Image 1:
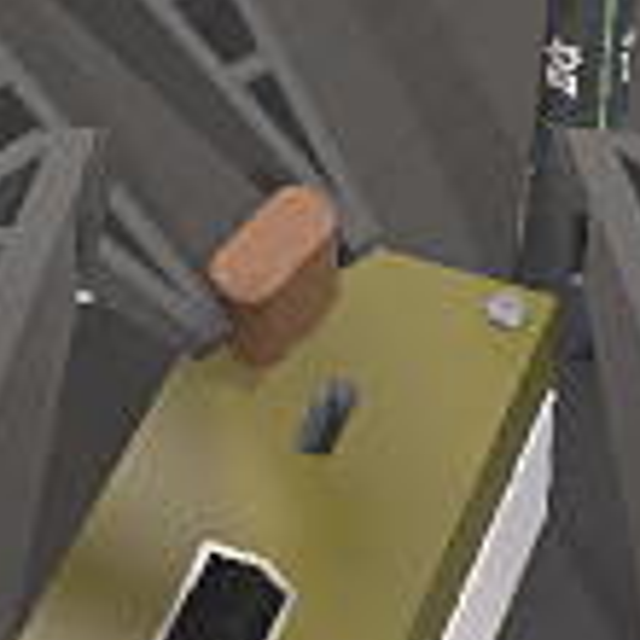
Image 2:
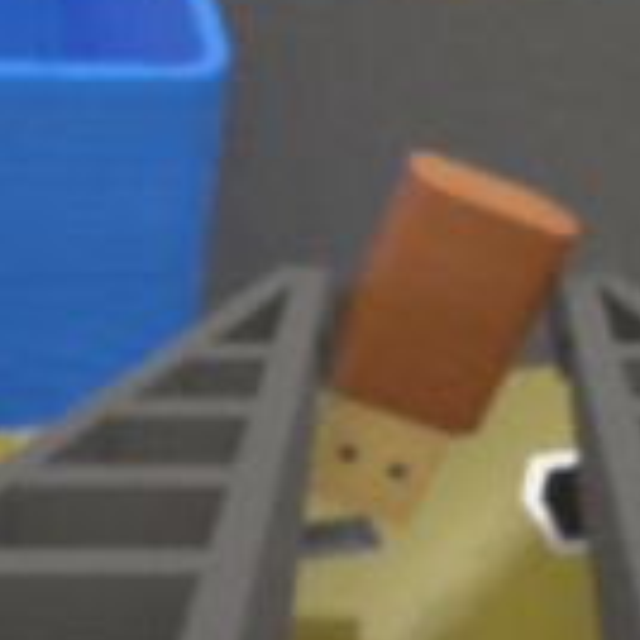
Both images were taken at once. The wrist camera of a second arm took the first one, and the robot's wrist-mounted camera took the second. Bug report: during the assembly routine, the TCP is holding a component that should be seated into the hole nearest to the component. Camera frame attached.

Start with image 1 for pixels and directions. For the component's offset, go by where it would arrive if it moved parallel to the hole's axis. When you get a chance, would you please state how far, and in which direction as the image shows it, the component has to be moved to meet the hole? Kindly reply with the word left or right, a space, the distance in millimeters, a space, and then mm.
right 5.1 mm

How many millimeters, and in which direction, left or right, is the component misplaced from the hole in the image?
5.1 mm, left

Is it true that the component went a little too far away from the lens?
Yes

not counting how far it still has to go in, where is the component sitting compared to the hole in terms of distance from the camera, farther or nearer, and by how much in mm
farther, 2.7 mm

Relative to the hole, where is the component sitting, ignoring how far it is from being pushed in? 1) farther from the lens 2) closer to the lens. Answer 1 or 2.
1

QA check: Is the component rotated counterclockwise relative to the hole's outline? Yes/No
No

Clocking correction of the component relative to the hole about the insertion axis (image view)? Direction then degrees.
CCW 21 deg

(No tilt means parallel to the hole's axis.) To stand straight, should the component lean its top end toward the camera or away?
away

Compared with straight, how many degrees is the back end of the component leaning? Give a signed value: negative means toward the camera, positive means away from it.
-19°

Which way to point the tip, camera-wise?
Toward the camera.
